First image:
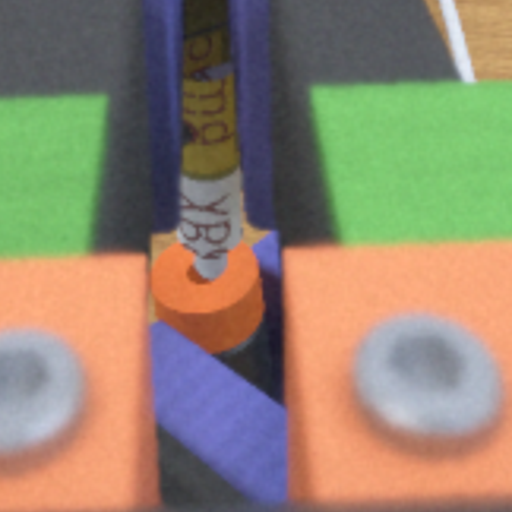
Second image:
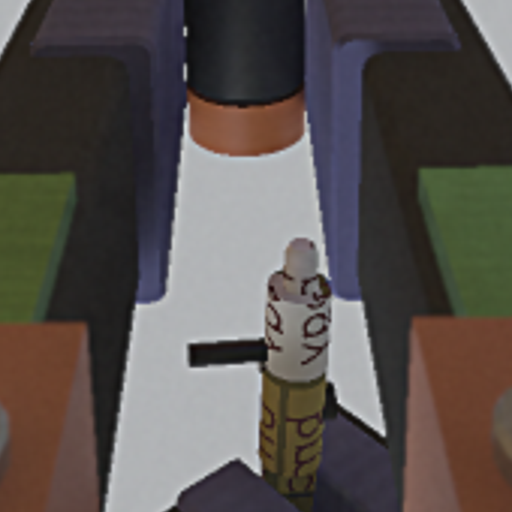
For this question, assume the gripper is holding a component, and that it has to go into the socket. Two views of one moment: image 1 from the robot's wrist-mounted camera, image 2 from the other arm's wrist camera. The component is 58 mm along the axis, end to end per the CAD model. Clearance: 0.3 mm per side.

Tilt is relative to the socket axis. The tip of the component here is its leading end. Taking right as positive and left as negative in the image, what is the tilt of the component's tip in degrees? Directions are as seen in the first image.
-5°

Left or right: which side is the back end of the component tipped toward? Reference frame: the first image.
Right

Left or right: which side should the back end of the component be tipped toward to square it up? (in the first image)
Left

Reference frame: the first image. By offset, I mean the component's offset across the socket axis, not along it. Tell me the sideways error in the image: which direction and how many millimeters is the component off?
Right, 1 mm

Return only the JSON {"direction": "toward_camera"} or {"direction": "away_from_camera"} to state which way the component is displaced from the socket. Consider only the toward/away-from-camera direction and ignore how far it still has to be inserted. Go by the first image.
{"direction": "toward_camera"}

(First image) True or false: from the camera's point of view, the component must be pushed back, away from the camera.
True
